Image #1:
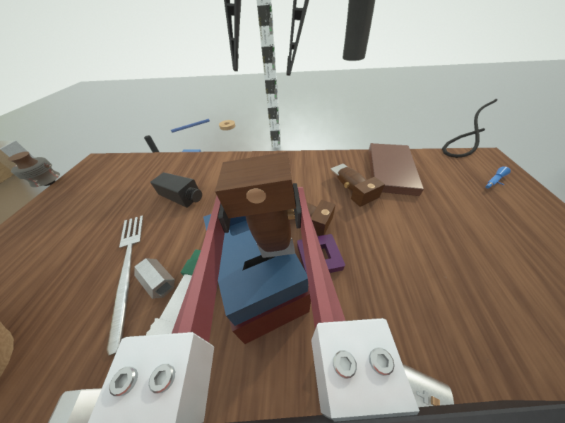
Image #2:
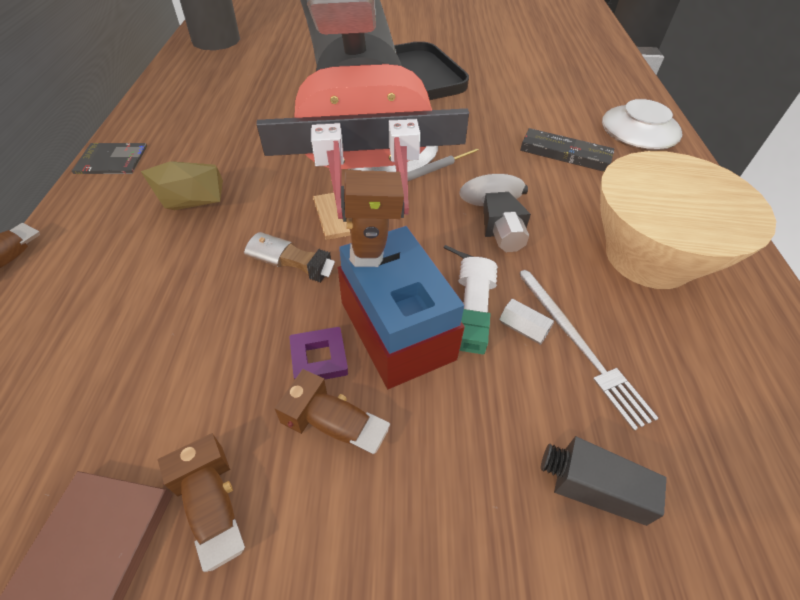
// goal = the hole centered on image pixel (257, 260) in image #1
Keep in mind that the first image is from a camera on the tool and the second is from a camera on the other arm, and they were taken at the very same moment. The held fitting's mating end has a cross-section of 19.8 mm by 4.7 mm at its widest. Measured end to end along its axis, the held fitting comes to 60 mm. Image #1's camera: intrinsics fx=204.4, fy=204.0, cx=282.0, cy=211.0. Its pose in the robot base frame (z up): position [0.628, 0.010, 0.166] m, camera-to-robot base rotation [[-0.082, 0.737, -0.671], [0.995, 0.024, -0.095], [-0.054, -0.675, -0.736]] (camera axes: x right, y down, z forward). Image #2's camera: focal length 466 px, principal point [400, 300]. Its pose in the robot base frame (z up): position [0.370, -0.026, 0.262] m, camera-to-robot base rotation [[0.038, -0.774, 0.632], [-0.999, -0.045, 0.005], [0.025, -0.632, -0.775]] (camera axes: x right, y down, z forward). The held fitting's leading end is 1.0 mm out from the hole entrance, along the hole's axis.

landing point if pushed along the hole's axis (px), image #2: [366, 265]
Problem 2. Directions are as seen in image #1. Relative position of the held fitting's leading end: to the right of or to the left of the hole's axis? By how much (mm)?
13.3 mm right
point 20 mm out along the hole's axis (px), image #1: [252, 241]
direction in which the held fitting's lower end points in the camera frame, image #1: [0.15, 0.69, 0.71]
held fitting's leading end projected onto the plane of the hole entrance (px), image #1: [278, 253]
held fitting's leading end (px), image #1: [278, 252]
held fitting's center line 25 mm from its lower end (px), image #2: [369, 233]
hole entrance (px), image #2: [387, 259]
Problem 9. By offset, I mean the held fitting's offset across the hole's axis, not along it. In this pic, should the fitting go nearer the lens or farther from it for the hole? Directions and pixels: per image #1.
Nearer
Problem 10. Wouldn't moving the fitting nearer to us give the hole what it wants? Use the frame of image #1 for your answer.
Yes
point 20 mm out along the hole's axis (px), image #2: [387, 235]
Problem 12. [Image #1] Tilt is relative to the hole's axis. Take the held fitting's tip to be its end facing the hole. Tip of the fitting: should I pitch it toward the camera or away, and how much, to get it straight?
Away, 3°
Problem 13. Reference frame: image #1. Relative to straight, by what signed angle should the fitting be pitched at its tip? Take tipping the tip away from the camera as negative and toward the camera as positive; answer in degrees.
-3°
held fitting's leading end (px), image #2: [366, 263]
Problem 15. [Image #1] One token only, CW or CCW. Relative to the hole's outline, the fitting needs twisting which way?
CCW
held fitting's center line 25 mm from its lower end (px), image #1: [270, 226]
